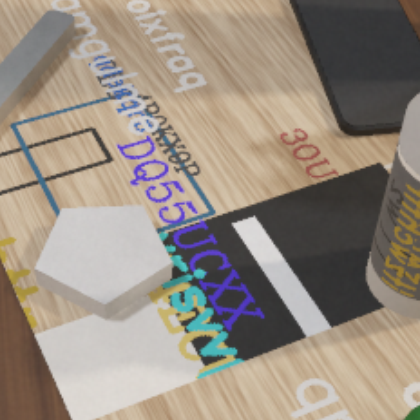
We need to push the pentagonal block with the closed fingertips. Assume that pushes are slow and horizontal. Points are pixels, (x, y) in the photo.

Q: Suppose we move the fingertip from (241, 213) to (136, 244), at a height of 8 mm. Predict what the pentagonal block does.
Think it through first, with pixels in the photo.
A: In the photo, it goes mostly left.
The center of mass is at (104, 256).
The push's line passes through the center of mass.
Pushing left, through the center of mass, slides it with almost no turn.
Answer: It slides along with almost no turn.
